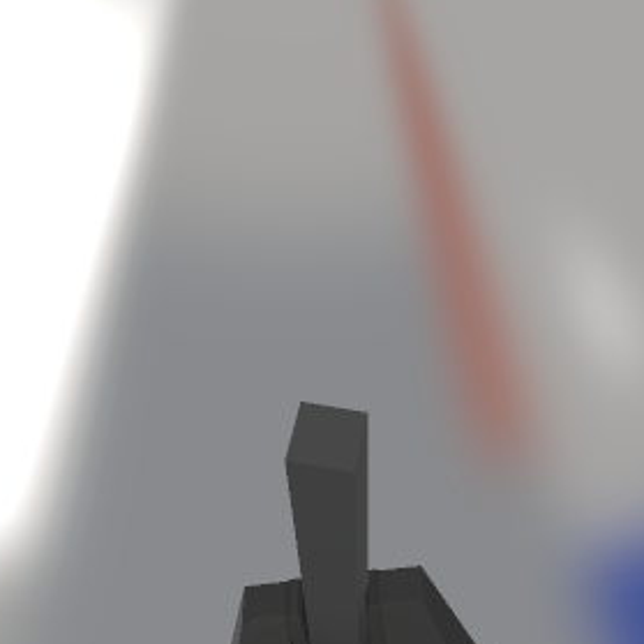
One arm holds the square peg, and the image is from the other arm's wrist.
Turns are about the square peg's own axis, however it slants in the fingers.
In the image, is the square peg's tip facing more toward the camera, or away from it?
Toward

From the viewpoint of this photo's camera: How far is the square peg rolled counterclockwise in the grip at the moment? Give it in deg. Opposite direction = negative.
-16
